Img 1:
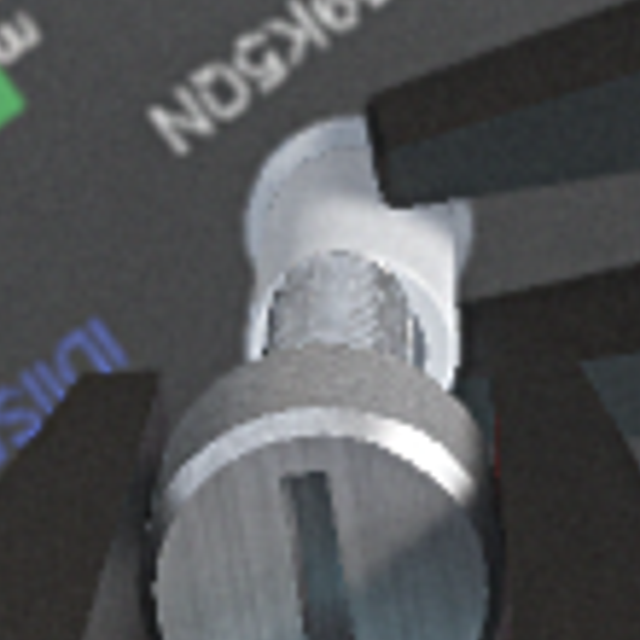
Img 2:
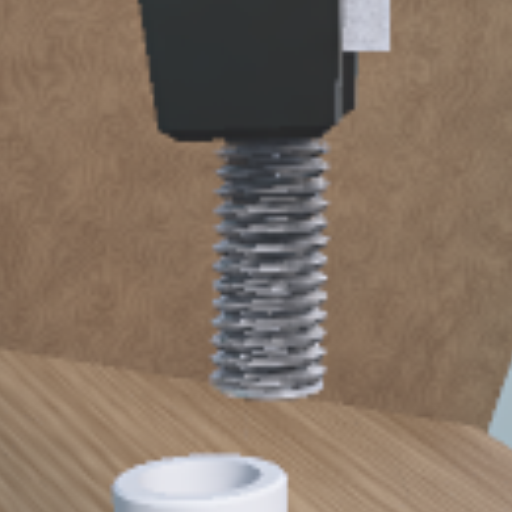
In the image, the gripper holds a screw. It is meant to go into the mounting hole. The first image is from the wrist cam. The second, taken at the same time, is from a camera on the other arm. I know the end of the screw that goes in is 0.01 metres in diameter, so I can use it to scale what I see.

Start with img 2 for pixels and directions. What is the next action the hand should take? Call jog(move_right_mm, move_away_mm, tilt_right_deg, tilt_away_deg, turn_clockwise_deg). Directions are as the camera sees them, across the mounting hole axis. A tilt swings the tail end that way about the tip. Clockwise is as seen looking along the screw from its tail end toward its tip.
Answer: jog(-6.2, 0.6, -4, 1, 0)
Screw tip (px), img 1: (340, 317)
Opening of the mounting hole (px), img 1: (351, 352)
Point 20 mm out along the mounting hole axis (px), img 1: (342, 492)
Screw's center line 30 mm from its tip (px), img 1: (326, 514)
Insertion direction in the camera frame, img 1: [-0.02, -0.22, 0.98]
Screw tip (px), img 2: (267, 387)
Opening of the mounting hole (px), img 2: (199, 476)
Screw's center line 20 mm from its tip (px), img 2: (272, 155)
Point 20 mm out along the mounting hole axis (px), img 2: (188, 247)
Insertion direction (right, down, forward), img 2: [0.04, 0.99, 0.10]
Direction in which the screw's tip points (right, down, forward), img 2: [-0.02, 0.99, 0.12]
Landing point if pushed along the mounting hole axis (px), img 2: (271, 474)
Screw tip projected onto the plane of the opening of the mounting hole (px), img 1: (343, 271)

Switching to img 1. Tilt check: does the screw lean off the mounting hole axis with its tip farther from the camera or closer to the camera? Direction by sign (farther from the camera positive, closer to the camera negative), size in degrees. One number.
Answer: 4

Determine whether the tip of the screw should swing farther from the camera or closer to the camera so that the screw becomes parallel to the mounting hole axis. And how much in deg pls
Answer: Closer, 4 degrees
